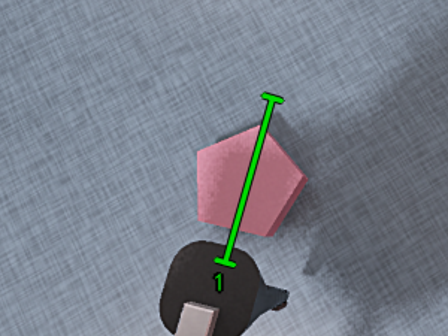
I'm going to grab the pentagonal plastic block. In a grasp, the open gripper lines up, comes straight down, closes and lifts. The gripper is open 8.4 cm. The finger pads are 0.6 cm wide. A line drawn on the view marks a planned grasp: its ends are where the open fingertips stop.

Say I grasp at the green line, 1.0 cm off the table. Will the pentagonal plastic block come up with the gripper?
Yes.
